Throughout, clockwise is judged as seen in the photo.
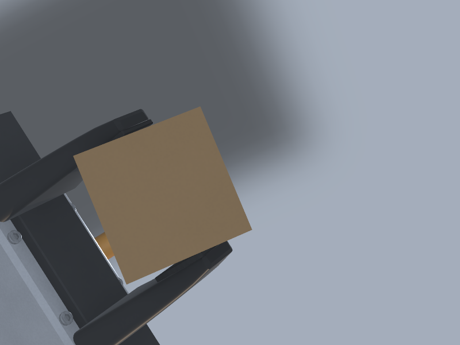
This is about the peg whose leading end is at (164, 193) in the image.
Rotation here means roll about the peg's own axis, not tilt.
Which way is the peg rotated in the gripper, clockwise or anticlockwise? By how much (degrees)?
clockwise, 10°
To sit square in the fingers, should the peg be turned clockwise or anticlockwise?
anticlockwise
